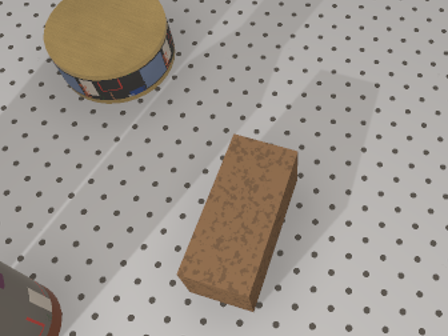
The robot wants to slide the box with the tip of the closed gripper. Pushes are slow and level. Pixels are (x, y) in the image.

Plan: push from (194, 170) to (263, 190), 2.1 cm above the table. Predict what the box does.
It slides, and turns clockwise by about 40° (seen from above).

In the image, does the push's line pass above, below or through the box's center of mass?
Above it
